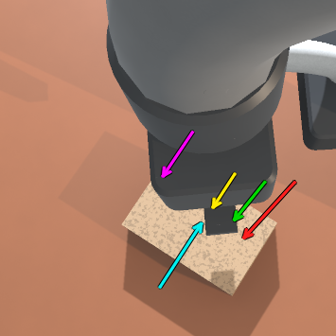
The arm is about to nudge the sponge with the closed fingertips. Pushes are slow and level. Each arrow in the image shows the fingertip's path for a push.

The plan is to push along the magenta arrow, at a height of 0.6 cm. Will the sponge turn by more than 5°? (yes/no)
yes

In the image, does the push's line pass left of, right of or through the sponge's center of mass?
Left of it

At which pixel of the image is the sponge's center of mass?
[200, 225]

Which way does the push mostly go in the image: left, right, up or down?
down

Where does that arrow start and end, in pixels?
From [192, 132] to [163, 175]
